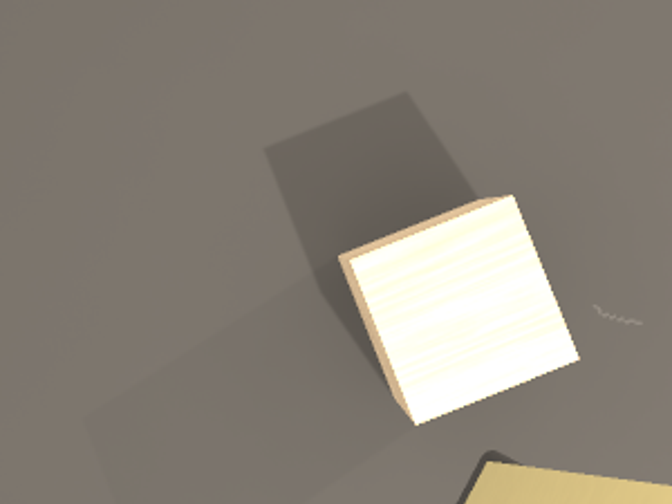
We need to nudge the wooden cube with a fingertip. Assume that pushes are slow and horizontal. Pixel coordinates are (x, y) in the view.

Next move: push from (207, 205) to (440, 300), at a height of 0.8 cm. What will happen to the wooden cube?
It slides along with almost no turn.
